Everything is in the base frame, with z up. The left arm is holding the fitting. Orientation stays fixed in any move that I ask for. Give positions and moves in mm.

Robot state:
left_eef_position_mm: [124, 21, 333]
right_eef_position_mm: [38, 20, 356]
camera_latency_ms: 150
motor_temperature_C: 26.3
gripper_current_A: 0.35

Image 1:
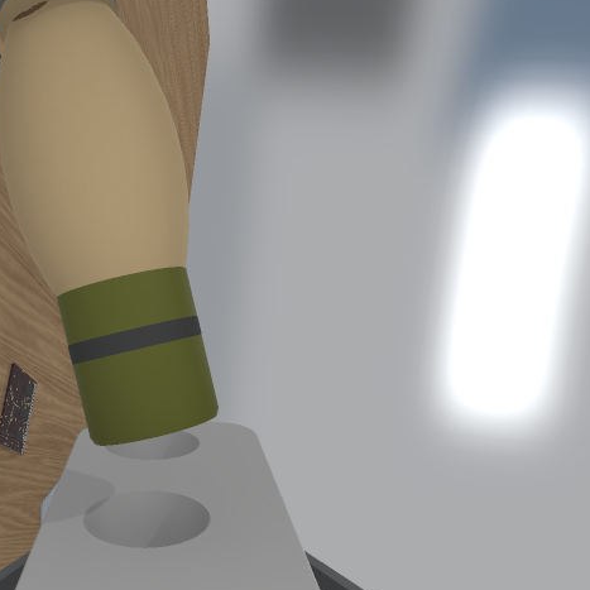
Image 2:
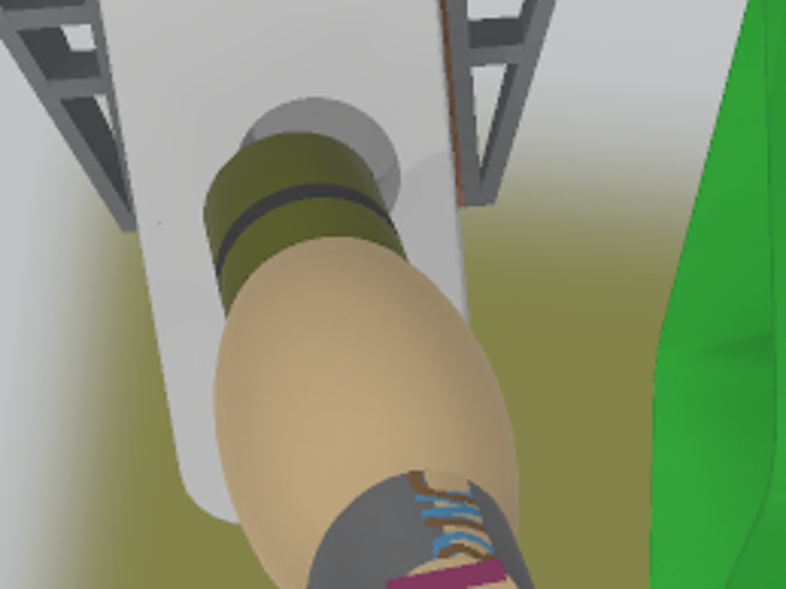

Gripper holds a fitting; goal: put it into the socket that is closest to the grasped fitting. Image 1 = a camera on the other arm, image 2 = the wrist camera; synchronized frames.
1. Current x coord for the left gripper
124
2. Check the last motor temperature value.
26.3 C
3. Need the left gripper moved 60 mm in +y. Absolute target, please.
[124, 81, 333]
